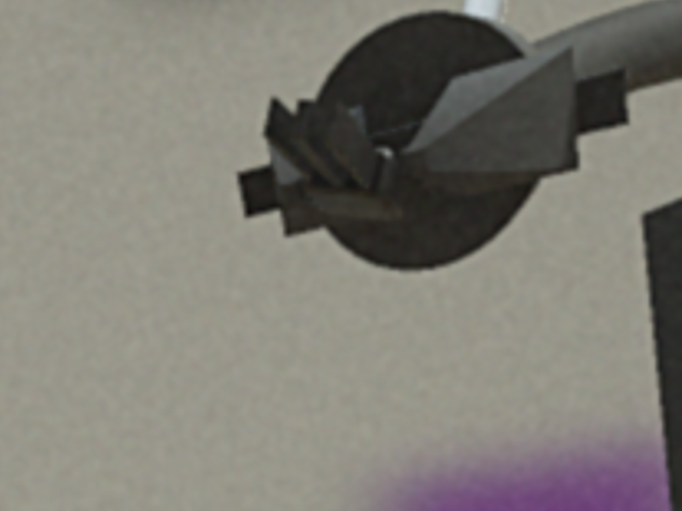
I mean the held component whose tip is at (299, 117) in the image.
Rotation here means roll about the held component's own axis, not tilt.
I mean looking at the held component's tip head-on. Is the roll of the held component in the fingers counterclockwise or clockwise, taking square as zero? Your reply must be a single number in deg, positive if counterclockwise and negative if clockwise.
-18
